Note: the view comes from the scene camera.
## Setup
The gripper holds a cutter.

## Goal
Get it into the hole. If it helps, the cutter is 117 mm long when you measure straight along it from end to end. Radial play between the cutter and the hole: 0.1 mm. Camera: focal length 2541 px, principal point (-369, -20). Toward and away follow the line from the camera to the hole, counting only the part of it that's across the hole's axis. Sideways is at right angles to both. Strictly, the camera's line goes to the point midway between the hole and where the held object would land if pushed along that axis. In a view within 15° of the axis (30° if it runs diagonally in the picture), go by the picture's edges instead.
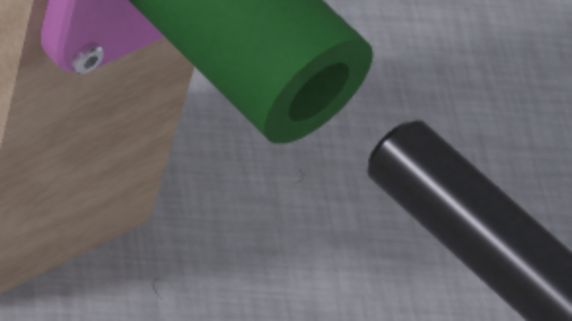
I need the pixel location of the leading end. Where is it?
(391, 145)
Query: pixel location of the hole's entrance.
(318, 92)
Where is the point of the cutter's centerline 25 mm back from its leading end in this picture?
(528, 267)
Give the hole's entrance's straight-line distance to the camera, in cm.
37.3 cm
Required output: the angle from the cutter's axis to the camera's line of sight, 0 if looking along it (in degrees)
69°
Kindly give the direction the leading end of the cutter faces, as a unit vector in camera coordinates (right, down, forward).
[-0.55, -0.61, 0.57]
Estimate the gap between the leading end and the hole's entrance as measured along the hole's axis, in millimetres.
14.4 mm
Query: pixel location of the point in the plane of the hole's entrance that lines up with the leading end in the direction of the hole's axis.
(320, 76)
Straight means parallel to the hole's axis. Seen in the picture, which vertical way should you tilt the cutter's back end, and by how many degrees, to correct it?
Down, 2°
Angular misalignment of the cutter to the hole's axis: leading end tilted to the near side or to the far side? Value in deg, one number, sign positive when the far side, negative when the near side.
-1
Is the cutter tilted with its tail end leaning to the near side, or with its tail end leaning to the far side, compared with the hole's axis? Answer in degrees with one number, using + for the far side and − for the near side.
1
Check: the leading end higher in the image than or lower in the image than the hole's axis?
higher
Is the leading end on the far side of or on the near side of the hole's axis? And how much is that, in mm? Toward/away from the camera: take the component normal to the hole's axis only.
near side, 3.4 mm
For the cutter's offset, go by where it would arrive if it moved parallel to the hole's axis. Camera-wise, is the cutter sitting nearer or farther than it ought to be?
nearer
